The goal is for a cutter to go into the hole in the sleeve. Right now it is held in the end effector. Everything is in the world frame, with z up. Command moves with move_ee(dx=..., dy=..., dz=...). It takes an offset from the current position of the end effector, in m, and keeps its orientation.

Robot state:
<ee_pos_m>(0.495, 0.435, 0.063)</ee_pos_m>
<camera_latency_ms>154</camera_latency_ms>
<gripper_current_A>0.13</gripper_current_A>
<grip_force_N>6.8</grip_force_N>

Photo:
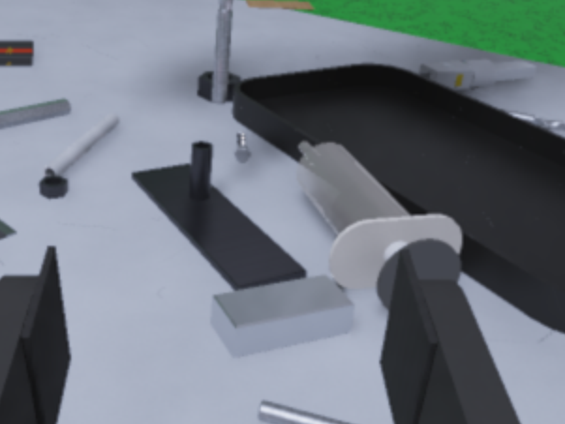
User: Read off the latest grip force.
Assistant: 6.8 N
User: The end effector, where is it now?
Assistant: (0.495, 0.435, 0.063)
